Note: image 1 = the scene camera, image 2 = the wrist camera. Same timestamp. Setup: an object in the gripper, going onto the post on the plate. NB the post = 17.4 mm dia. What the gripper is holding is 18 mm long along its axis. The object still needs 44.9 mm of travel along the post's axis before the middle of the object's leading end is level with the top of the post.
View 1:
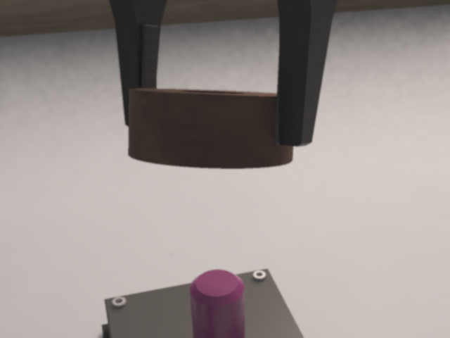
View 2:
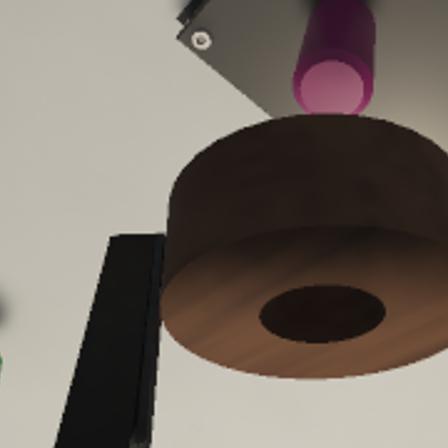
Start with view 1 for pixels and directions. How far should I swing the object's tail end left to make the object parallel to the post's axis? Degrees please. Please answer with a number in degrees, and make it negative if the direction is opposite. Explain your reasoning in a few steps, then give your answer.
Leading end at (210, 156)
10 mm back along its center line: (211, 121)
If it were straight, that would be at (209, 124)
The difference has a component of 2.8 px right
At about 3.6 px/mm, that's 2.8 / 3.6 = 0.8 mm
Its tail end leans asin(0.8 / 10) = 5° that way, so its leading end points left
So: +5
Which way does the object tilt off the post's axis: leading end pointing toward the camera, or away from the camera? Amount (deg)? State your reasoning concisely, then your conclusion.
If it were straight, the object would be seen about 62° from end-on
It's seen about 83° from end-on
Its tail end leans 83 - 62 = 21° away from the camera, so its leading end points toward the camera
So: Toward, 21 degrees
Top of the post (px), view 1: (216, 282)
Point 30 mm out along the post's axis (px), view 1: (213, 201)
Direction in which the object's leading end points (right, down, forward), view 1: [-0.04, 0.99, 0.14]
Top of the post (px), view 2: (331, 90)
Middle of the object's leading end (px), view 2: (314, 211)
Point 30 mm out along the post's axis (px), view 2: (320, 163)
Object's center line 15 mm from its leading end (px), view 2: (320, 296)
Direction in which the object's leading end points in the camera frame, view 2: [0.00, -0.78, 0.62]
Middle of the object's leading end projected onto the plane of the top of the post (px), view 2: (332, 90)
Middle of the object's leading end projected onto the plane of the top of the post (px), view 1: (216, 282)
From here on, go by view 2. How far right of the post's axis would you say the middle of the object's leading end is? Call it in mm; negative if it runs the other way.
+0.2
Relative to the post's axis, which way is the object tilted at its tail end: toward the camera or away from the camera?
Away
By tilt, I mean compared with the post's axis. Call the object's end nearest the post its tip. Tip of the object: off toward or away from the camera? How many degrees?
Toward, 19°
